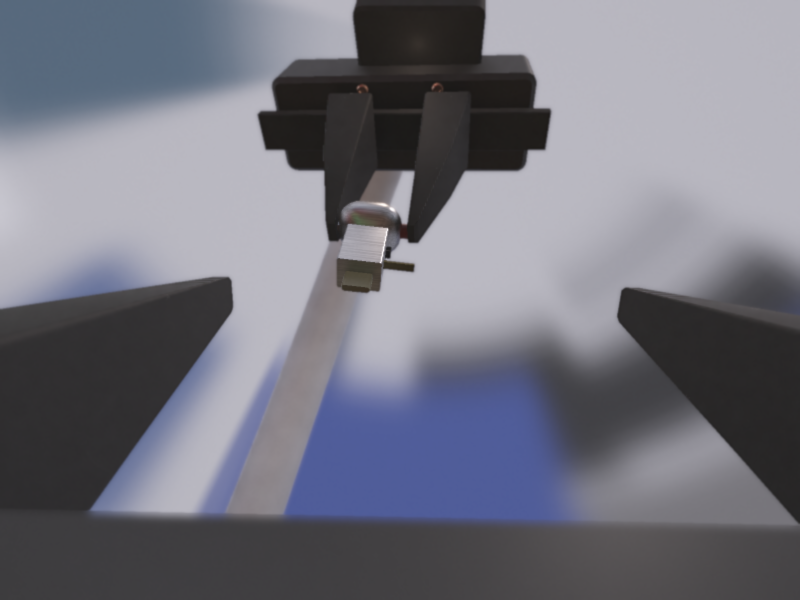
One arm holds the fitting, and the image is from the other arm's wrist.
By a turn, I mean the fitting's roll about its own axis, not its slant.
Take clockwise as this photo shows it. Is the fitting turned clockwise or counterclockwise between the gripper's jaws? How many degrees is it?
Clockwise, 7.1°

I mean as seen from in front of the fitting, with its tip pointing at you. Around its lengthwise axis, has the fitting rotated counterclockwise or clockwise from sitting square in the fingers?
Clockwise
